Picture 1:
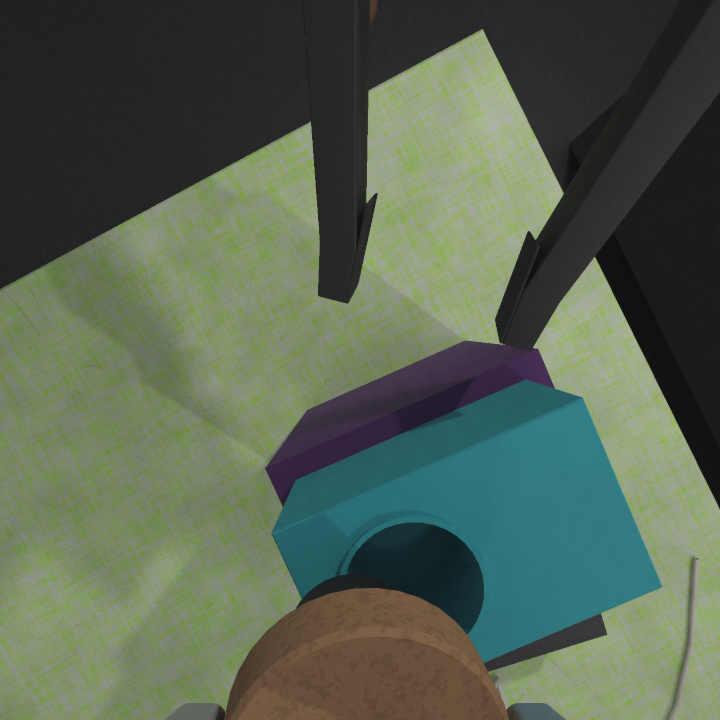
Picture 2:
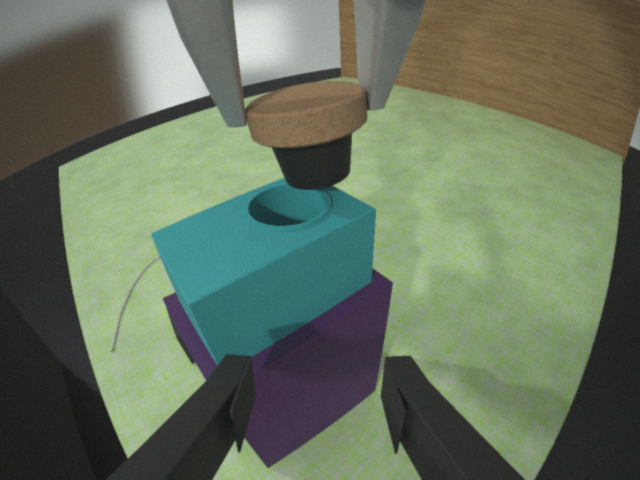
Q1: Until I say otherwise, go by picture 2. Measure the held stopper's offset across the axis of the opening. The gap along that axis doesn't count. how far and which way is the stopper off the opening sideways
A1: 14.0 mm right

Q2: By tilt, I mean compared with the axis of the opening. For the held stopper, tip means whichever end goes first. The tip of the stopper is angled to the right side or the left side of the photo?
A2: It is angled to the right side.

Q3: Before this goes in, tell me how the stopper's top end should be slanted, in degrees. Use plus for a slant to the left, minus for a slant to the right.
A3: -6°

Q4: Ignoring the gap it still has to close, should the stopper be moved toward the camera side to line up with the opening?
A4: Yes
